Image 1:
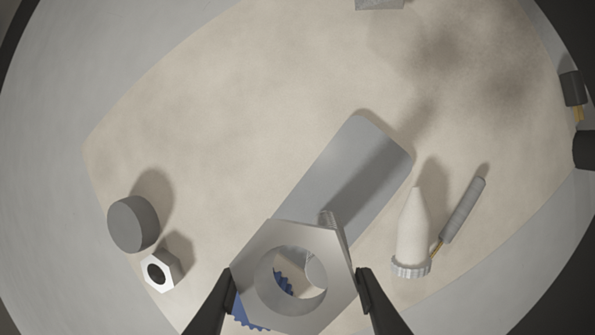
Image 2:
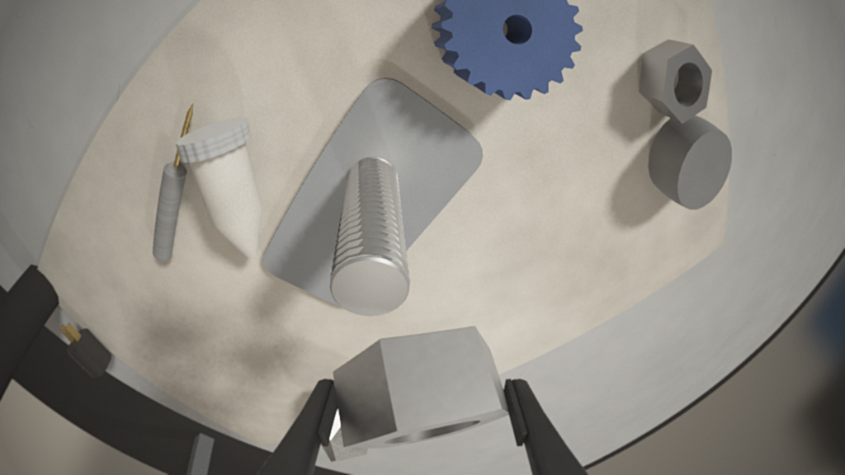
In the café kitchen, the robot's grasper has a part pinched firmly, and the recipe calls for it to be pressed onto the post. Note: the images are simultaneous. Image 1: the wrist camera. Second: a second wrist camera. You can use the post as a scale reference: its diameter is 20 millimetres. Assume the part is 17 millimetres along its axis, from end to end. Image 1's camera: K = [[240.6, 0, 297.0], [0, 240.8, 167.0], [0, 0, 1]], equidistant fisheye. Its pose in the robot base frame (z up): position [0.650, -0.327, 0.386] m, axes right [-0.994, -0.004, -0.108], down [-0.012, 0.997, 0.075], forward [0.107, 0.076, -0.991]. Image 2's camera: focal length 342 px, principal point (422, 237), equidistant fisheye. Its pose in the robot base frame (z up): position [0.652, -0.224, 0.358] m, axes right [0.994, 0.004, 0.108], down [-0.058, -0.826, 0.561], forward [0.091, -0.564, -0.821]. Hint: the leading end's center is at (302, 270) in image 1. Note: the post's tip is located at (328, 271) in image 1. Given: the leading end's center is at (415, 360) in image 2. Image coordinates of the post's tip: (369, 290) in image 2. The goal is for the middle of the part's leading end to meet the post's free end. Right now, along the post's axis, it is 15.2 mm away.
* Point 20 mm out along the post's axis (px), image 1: (329, 299)
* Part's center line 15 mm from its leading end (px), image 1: (291, 280)
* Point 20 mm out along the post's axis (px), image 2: (369, 359)
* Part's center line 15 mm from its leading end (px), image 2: (430, 424)
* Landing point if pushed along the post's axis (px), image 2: (409, 312)
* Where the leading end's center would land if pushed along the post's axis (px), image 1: (305, 251)
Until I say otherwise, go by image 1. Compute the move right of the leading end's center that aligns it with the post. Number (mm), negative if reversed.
9.7
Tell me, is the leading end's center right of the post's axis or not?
No
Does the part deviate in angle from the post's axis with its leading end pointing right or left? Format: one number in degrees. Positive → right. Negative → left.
7
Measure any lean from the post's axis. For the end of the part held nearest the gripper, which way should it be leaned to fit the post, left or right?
right
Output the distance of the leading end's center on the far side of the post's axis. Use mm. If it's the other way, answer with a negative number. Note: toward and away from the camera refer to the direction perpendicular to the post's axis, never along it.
-8.2
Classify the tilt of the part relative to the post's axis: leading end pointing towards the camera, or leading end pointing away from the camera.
Away
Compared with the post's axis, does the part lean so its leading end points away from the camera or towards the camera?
Away
